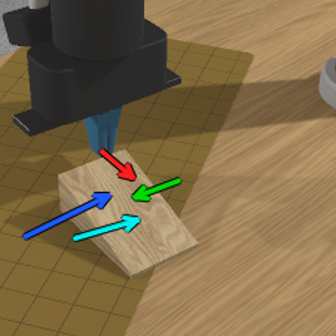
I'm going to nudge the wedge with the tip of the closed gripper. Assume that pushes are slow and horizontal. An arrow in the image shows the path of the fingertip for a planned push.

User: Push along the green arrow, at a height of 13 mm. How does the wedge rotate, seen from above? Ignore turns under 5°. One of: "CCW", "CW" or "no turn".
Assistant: no turn
